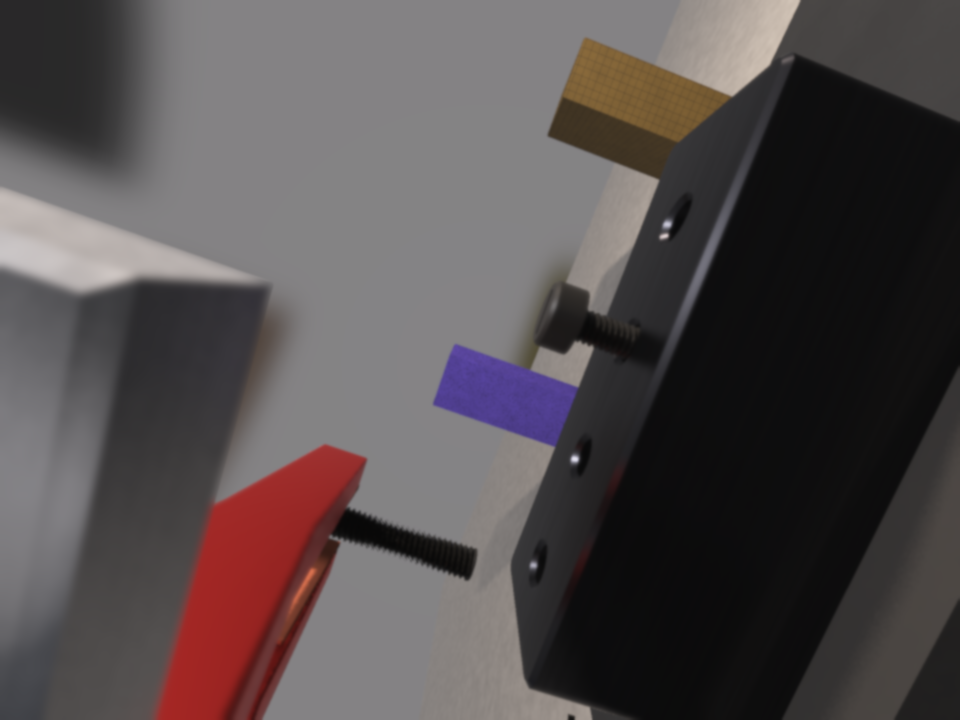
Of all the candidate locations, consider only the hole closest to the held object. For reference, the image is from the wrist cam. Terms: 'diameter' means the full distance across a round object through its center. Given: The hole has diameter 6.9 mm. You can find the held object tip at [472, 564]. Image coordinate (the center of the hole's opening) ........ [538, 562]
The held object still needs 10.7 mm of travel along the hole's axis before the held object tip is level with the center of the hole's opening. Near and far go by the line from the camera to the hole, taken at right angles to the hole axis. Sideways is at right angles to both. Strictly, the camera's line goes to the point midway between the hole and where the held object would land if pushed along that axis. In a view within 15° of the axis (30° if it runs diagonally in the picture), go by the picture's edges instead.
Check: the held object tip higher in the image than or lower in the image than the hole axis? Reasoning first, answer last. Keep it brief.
Tip at [472, 564], hole at [538, 562]
Gap along the axis ≈ 10.7 mm
Pushed straight in, it lands at [526, 581]
Its miss has a component of 21.7 px toward the bottom of the picture
Scale that way ≈ 5.96 px/mm
Offset = 21.7 / 5.96 = 3.6 mm
=> lower
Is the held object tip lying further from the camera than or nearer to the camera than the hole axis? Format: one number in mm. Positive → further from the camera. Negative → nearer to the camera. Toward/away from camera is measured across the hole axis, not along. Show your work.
Tip at [472, 564], hole at [538, 562]
Gap along the axis ≈ 10.7 mm
Pushed straight in, it lands at [526, 581]
Its miss has a component of 7.2 px further from the camera
Scale that way ≈ 1.64 px/mm
Offset = 7.2 / 1.64 = 4.4 mm
=> +4.4
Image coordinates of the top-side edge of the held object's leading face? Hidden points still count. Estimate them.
[477, 548]
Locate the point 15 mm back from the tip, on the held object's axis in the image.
[396, 539]
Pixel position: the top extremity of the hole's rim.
[542, 543]
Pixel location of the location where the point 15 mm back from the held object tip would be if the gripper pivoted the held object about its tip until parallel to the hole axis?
[396, 539]
